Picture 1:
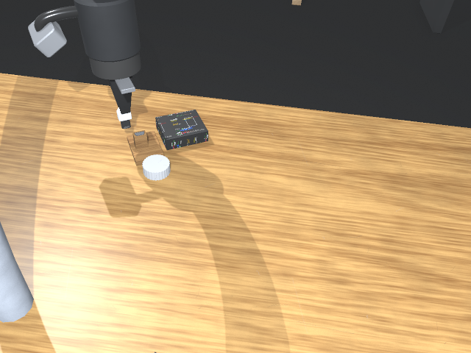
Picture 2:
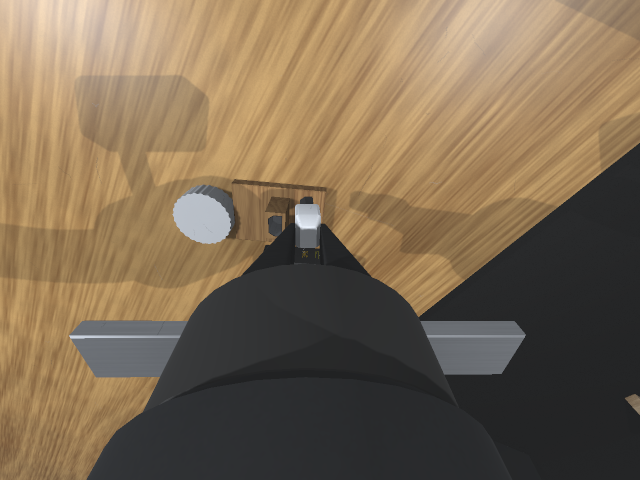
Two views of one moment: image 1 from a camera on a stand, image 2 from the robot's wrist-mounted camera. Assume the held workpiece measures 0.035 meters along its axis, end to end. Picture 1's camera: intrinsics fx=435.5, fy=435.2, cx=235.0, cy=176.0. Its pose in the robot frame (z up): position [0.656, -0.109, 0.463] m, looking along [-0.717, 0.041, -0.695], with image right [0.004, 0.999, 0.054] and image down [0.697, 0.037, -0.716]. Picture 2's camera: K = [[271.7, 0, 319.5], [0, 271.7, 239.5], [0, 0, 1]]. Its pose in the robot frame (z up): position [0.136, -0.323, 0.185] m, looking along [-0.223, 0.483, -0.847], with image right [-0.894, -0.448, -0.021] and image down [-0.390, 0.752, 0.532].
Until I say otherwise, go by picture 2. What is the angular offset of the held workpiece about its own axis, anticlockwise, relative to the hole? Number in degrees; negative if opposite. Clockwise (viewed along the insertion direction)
3
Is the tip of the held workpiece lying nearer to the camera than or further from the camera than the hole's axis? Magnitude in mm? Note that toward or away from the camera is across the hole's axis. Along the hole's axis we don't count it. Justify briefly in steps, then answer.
Picture 2: tip at [306, 207], hole at [275, 226]
Picture 1: tip at [126, 127], hole at [139, 133]
Let g be the gap along the axis, d the offset away from picture 2's camera, and s the offset to the right in picture 2
s ≈ 15.7 mm
In picture 2 it looks -16.8 mm out along the axis: 0.51 g + 0.85 d - 0.07 s = -16.8
In picture 1 it looks 11.8 mm out along the axis: 0.79 g - 0.02 d + 0.62 s = 11.8
Solving: g = 2.1 mm, d = -19.7 mm
So: nearer, 19.7 mm
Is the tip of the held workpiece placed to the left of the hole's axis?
no
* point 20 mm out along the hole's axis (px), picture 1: [138, 123]
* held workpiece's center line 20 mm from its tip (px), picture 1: [124, 116]
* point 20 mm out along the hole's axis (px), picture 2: [269, 243]
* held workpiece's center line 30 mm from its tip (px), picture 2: [307, 232]
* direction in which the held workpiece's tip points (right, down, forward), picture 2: [-0.07, -0.53, 0.84]
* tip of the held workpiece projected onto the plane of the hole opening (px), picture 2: [306, 205]
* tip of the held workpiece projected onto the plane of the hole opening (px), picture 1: [126, 128]
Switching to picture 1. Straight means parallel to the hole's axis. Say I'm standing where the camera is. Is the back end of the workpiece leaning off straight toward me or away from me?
Away
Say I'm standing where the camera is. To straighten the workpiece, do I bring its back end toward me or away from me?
Toward
